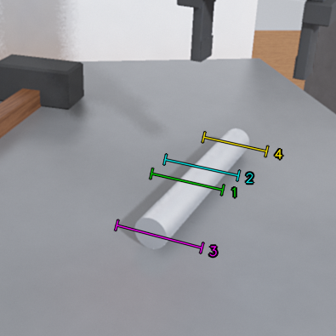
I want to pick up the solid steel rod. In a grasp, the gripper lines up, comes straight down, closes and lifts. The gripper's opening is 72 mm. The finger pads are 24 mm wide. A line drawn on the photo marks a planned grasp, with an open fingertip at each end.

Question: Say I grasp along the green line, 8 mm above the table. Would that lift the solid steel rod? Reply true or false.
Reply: true
